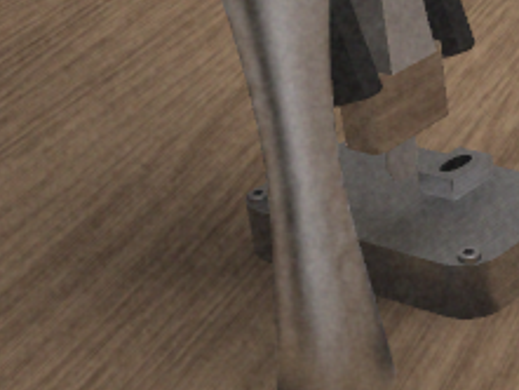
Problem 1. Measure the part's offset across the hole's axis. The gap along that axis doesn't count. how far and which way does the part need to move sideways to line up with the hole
13.1 mm right
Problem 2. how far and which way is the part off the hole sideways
13.1 mm left
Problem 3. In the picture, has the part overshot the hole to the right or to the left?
It has overshot to the left.
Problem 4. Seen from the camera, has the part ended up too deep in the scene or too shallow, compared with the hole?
Too shallow
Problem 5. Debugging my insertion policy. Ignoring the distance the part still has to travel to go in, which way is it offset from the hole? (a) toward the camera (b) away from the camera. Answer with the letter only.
a
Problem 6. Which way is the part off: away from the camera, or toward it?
toward
